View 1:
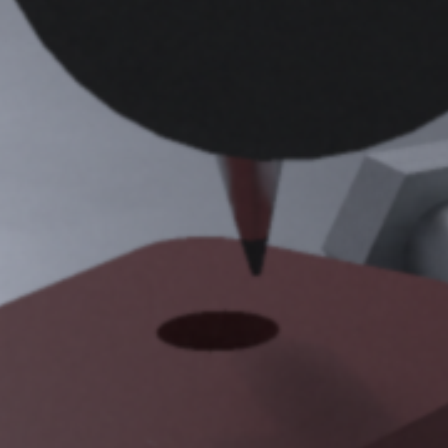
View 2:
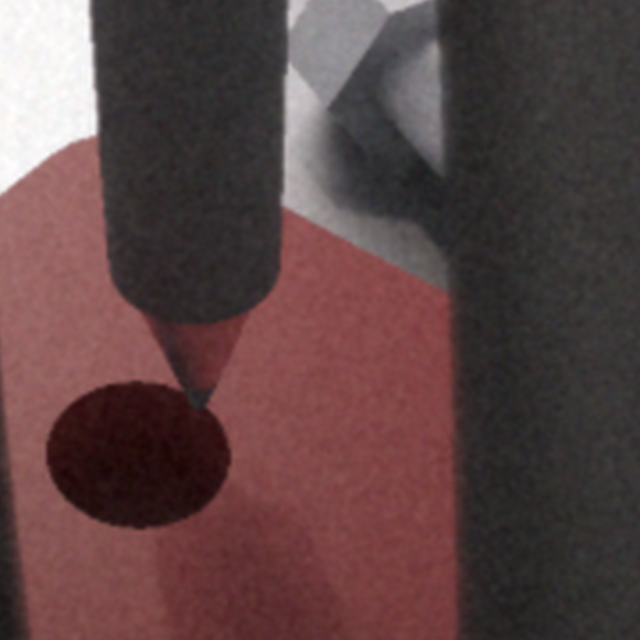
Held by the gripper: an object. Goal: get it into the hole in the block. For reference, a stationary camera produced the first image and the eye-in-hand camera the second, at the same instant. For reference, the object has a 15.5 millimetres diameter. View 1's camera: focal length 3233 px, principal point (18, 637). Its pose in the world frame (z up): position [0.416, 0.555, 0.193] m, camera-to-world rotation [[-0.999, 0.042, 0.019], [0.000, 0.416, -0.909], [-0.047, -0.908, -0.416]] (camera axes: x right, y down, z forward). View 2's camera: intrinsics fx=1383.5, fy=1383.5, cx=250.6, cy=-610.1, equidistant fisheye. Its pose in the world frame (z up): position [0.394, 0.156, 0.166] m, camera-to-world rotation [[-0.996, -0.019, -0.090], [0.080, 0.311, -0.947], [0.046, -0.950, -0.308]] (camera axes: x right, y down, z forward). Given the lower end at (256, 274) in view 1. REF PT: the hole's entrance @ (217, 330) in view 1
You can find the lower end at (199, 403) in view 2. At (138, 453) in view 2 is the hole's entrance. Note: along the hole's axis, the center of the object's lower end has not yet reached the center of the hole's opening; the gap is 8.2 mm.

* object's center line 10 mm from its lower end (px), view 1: (252, 210)
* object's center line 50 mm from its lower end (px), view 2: (189, 58)
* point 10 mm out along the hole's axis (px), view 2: (137, 409)
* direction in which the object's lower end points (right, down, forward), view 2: [-0.01, 0.97, 0.24]
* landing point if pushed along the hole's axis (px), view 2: (197, 439)
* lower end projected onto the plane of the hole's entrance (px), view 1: (257, 325)
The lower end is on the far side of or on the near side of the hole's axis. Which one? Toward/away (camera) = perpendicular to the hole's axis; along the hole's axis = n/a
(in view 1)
far side
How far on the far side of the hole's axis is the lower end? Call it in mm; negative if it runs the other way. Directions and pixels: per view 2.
2
